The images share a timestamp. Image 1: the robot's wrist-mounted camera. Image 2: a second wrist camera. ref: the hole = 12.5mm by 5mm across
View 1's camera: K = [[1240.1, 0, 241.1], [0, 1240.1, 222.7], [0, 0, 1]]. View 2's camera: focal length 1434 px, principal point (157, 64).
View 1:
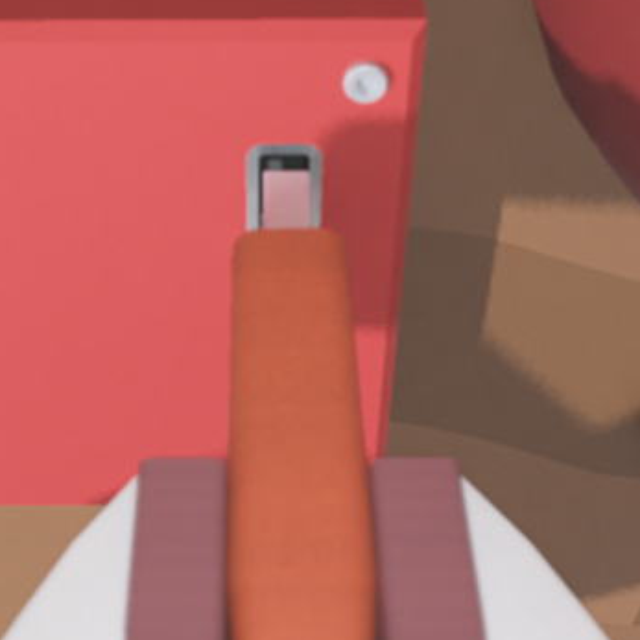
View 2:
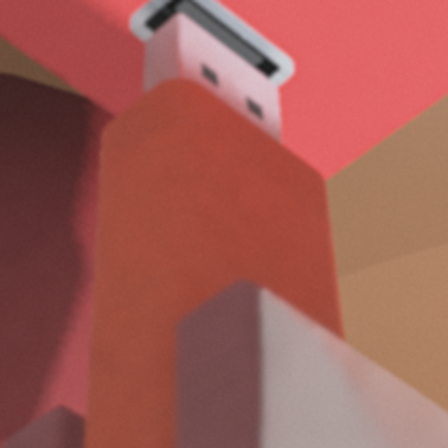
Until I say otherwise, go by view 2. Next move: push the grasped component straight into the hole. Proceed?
Yes. It's lined up and straight, so push it straight in.
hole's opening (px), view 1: (283, 203)
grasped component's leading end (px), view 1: (285, 218)
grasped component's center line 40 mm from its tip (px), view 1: (296, 553)
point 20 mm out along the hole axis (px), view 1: (287, 342)
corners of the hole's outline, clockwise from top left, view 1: (258, 153), (310, 153), (306, 251), (258, 251)
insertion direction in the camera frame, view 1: [0.01, -0.63, 0.78]
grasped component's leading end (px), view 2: (211, 63)
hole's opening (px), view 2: (212, 45)
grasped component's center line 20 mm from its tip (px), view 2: (217, 230)
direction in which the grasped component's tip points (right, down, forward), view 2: [0.01, -0.63, 0.78]
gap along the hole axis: 2.3 mm
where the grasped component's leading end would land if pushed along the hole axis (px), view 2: (211, 47)
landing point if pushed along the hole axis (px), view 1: (285, 203)
